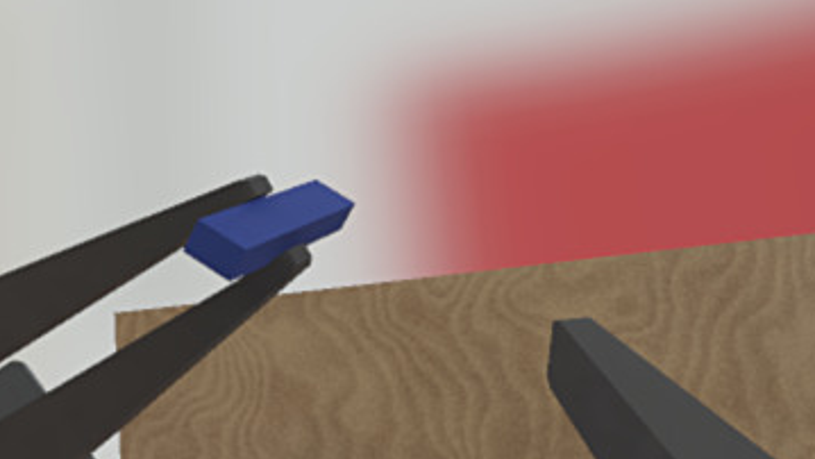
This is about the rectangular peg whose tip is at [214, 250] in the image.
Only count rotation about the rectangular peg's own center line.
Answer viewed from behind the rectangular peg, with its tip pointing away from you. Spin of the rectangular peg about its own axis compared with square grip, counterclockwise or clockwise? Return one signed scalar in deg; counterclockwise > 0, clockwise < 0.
-30
